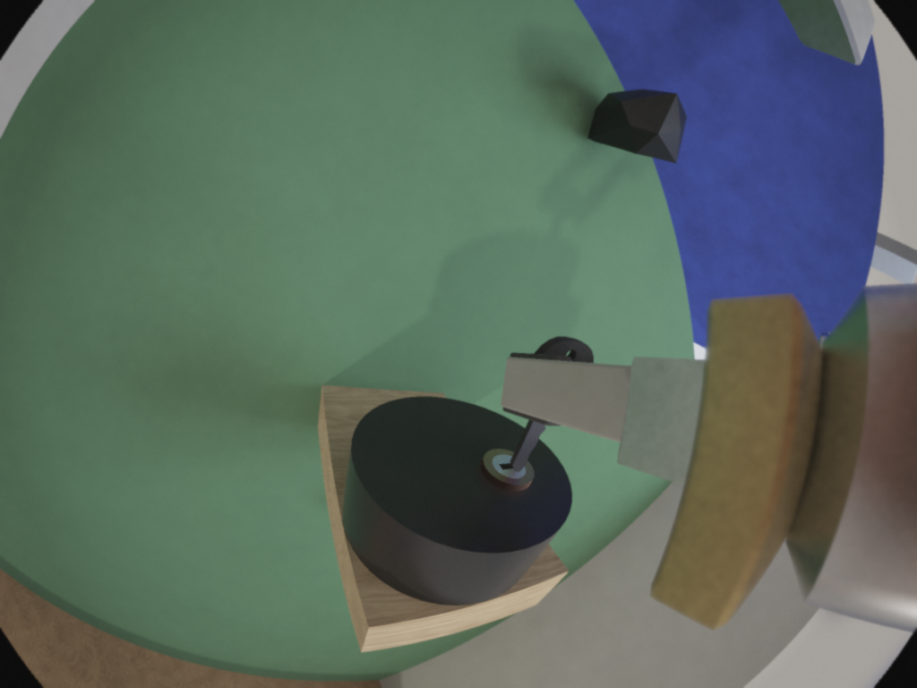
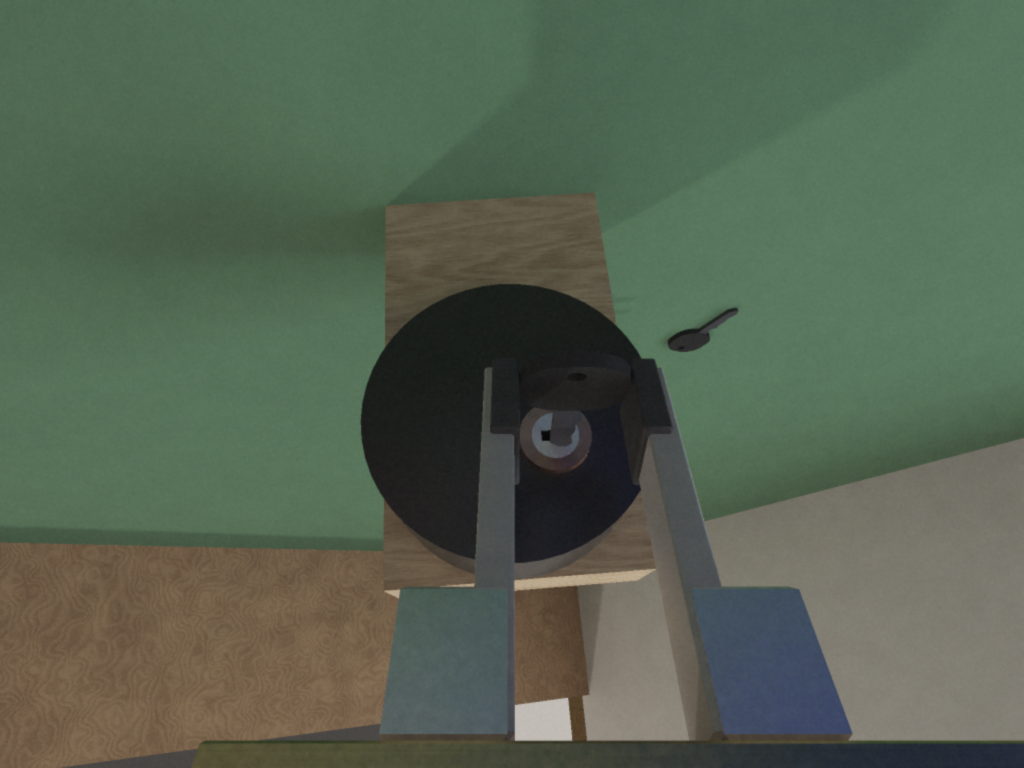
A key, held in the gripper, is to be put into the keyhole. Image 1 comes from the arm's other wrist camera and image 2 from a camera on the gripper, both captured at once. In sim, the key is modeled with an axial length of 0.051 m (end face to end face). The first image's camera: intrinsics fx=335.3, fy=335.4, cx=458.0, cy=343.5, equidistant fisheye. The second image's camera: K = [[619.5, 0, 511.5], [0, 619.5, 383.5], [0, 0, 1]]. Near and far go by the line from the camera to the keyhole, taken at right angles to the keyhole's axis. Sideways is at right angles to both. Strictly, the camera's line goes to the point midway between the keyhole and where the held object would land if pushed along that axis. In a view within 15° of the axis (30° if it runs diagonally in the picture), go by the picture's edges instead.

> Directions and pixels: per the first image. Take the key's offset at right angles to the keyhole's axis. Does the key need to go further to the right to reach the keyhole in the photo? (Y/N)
N
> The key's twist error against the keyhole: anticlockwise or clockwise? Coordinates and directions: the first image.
The twist error is clockwise.
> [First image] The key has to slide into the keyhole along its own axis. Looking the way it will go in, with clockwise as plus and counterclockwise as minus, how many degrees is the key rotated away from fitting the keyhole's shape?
+4°
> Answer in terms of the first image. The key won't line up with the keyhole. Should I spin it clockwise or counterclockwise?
Spin it 4° counterclockwise.
